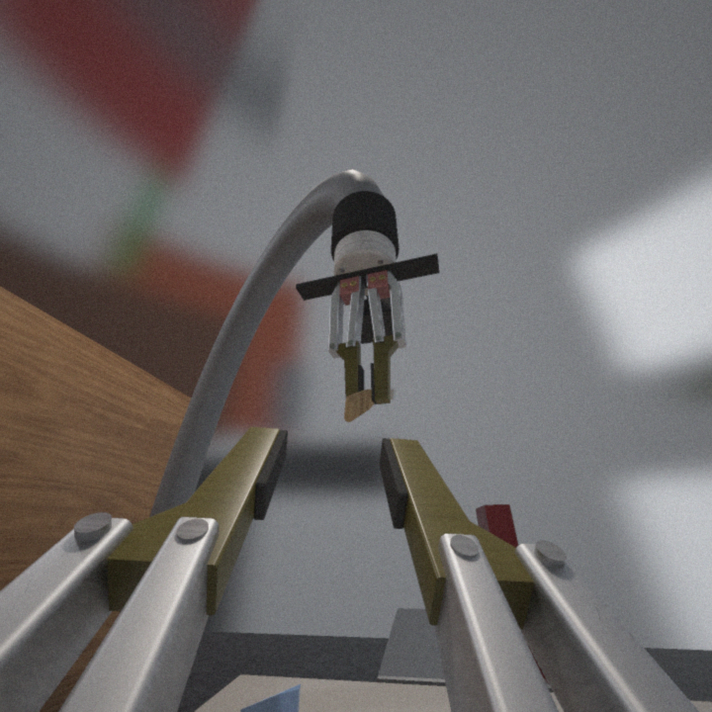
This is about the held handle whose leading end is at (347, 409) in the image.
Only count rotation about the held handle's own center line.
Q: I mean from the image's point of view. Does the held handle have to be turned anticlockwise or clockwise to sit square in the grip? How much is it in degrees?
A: Anticlockwise, 13 degrees

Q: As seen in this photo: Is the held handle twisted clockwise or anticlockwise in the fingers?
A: Clockwise
